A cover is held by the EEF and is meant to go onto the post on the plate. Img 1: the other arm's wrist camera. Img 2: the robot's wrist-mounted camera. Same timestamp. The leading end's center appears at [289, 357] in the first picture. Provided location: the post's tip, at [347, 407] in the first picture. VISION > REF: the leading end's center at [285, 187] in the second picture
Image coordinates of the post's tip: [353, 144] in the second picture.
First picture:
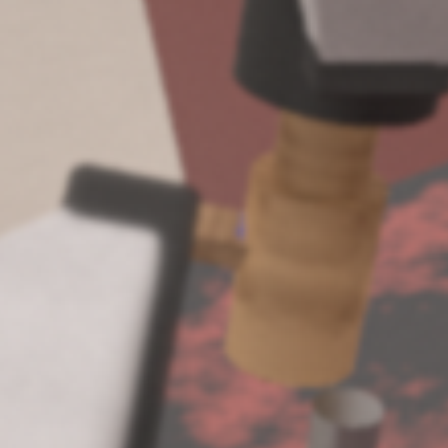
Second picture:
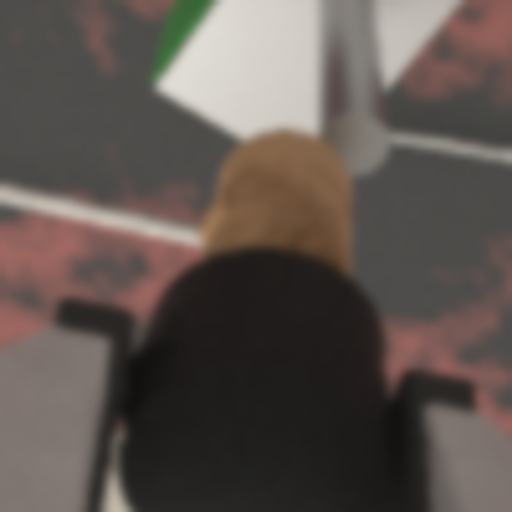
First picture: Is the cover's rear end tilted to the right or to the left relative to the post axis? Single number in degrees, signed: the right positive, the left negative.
+2.4
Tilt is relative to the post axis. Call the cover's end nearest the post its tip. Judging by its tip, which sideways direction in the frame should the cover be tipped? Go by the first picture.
Right
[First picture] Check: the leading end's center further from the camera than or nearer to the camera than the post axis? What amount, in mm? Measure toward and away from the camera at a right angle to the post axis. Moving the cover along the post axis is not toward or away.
further, 5 mm
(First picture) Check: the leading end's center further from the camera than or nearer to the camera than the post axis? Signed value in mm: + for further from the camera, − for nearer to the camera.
+5
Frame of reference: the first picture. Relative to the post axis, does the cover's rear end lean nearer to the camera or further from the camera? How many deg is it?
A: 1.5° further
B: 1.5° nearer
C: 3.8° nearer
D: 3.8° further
D
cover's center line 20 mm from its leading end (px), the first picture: [315, 210]
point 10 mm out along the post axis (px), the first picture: [357, 337]
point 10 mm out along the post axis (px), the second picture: [354, 186]
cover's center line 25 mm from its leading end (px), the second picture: [272, 294]
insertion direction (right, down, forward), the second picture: [-0.03, -0.65, 0.76]
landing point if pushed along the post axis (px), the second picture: [285, 174]
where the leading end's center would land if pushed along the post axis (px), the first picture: [286, 378]
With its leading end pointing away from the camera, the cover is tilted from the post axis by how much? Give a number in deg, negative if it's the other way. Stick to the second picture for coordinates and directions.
+4.0
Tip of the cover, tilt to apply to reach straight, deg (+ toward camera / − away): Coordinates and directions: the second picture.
4.0°
